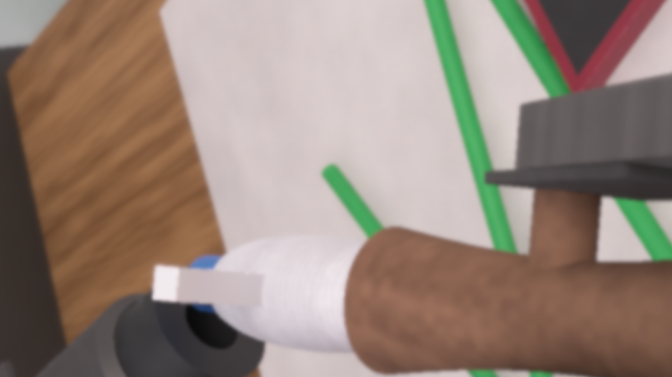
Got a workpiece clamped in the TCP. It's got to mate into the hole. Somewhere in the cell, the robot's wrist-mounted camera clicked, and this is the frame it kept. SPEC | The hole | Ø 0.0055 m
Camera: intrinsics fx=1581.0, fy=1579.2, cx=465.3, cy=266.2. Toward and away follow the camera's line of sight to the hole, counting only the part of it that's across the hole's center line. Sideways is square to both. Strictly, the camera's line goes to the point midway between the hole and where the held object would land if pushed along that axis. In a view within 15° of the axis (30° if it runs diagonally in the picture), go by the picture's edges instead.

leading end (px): (204, 283)
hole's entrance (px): (211, 322)
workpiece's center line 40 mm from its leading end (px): (592, 319)
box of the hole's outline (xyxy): [185, 295, 237, 349]
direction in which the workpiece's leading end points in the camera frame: [-0.79, -0.06, 0.61]
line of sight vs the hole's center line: 46.6°
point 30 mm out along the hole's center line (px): (424, 132)
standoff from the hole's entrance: 3.2 mm
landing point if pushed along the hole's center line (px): (185, 301)
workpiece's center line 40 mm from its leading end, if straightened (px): (508, 4)
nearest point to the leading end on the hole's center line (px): (231, 304)
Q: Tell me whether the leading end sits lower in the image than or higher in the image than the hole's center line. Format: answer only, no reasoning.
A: higher
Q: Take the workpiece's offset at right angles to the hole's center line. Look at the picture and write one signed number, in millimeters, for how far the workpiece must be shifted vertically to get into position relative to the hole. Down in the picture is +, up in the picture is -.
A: +2.9 mm
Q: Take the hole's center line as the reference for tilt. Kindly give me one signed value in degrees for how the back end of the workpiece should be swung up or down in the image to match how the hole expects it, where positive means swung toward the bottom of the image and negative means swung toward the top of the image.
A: -31.0°
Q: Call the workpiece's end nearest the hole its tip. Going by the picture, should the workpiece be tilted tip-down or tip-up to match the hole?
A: tip-down
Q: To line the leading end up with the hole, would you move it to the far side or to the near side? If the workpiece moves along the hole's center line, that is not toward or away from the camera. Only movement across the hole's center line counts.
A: far side
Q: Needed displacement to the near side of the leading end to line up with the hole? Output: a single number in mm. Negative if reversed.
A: -0.7
